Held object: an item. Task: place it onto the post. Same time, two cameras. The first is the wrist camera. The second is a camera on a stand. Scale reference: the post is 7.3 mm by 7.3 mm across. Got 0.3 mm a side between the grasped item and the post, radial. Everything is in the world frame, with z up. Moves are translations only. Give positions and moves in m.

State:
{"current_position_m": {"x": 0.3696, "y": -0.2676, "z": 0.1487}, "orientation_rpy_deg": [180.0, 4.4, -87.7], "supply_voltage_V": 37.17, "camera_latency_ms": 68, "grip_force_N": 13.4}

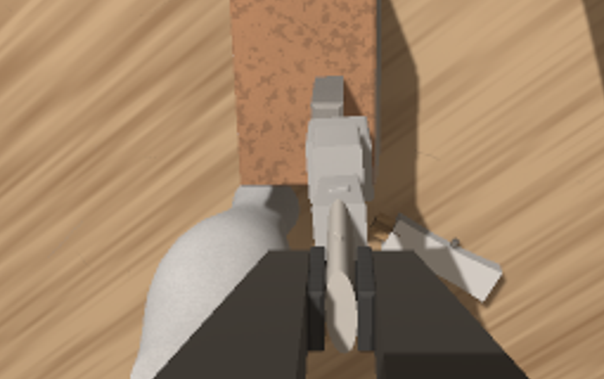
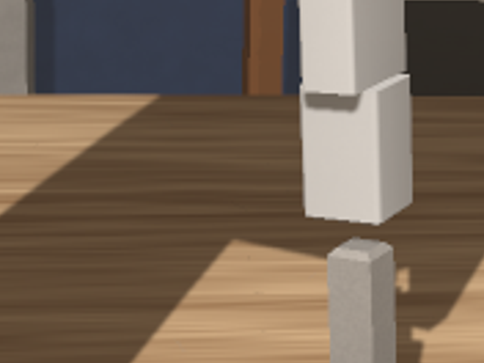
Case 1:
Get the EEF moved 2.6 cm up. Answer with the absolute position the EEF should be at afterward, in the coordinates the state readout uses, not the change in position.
{"x": 0.3696, "y": -0.2676, "z": 0.1747}
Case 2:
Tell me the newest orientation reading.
[180.0, 4.4, -87.7]
